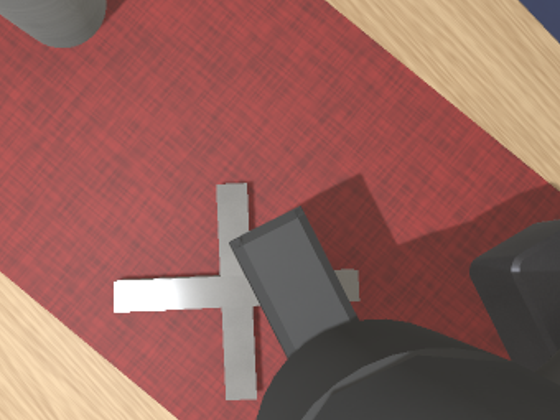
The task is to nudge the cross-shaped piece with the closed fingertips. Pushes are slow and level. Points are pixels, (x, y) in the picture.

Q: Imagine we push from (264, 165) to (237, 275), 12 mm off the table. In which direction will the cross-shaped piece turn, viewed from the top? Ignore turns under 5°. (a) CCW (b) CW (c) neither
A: a
